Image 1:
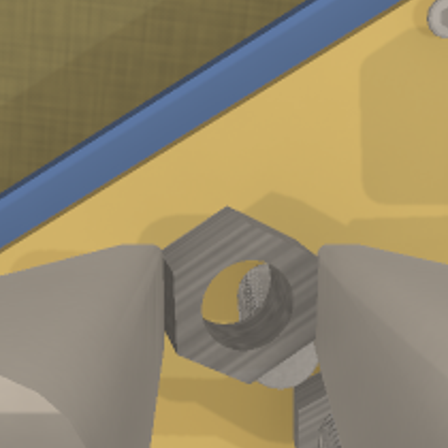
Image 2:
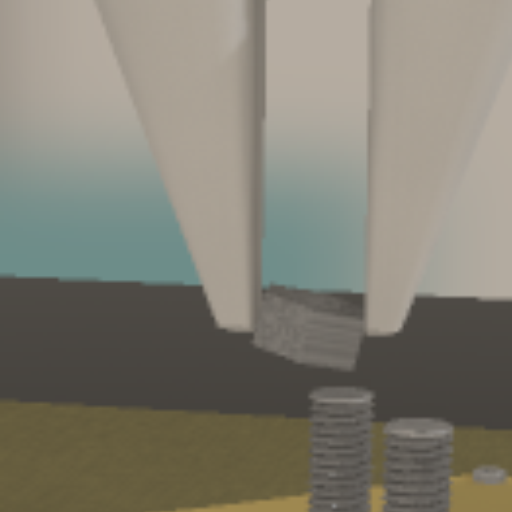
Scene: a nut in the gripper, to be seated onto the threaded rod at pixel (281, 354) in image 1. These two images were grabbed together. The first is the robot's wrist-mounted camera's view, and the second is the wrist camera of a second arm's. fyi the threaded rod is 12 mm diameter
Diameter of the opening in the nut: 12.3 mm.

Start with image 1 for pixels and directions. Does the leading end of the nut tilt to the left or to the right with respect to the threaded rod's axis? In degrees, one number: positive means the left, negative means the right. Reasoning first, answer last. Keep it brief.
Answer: Leading end at [228, 282]
10 mm back along its center line: [247, 305]
If it were straight, that would be at [229, 307]
The difference has a component of 18.2 px to the right
At about 7.75 px/mm, that's 18.2 / 7.75 = 2.3 mm
Its back end leans asin(2.3 / 10) = 13° that way, so its leading end points to the left
Answer: 13
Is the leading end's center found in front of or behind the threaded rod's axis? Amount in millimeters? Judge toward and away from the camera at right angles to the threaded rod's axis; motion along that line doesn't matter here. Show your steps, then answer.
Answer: Image 1: leading end at [228, 282], threaded rod at [281, 354]
Image 2: leading end at [304, 352], threaded rod at [341, 393]
Let g be the gap along the axis, d the offset away from image 1's camera, and s the offset to the right in image 1
s ≈ -6.2 mm
In image 1 it looks -11.2 mm out along the axis: 0.4 g + 0.91 d + 0.05 s = -11.2
In image 2 it looks 7.4 mm out along the axis: 0.98 g - 0.21 d + 0.01 s = 7.4
Solving: g = 4.6 mm, d = -14.0 mm
Answer: 14.0 mm in front
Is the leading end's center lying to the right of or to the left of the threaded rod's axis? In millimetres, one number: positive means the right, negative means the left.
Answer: -6.2
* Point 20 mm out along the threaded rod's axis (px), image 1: [292, 417]
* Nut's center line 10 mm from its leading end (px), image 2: [317, 302]
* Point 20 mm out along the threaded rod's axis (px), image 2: [343, 283]
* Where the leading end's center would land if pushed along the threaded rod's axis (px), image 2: [304, 377]
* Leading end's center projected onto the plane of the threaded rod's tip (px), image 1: [227, 272]
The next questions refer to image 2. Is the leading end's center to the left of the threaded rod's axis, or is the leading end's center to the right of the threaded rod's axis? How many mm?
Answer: 7.0 mm left
